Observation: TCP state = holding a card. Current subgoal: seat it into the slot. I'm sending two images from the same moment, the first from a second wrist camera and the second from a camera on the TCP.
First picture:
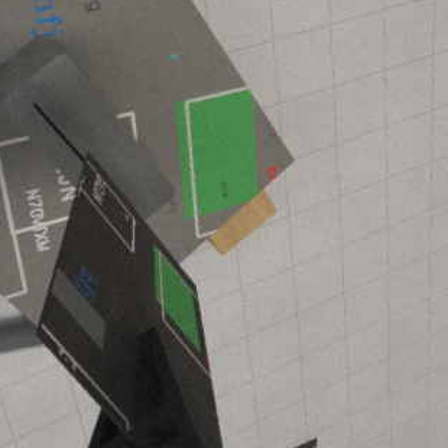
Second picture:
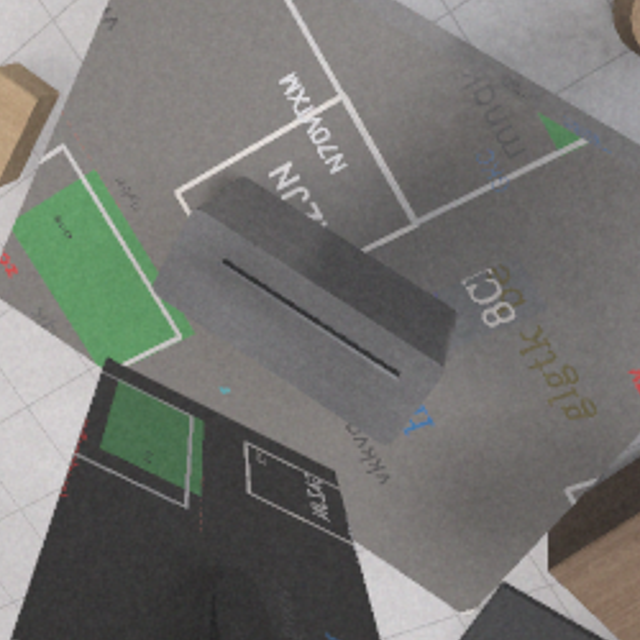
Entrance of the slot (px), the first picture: [80, 157]
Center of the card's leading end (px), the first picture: [143, 221]
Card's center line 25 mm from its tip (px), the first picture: [143, 262]
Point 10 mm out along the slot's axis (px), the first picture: [88, 167]
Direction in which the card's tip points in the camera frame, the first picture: [-0.03, -0.23, 0.97]
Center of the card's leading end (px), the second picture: [222, 416]
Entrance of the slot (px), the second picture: [309, 317]
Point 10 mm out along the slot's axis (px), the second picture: [299, 333]
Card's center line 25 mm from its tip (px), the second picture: [223, 476]
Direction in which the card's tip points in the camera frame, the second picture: [-0.03, -0.23, 0.97]
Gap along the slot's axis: 51.6 mm
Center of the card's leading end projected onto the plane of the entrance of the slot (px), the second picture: [289, 320]
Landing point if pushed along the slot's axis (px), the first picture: [94, 157]
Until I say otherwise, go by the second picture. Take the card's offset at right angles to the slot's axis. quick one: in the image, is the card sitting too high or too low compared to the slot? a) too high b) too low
b
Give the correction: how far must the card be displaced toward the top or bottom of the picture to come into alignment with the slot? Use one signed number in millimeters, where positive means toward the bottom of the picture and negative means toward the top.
-1.4 mm
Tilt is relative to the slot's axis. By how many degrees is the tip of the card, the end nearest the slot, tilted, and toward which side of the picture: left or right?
20.2° to the left
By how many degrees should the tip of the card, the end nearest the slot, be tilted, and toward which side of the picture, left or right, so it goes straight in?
20.2° to the right
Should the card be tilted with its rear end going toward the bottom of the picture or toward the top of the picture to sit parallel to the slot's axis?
Down
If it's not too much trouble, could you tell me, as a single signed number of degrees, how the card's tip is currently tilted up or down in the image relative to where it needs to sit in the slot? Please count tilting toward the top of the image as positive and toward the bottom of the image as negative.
-5.2°
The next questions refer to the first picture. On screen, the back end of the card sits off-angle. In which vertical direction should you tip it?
Down
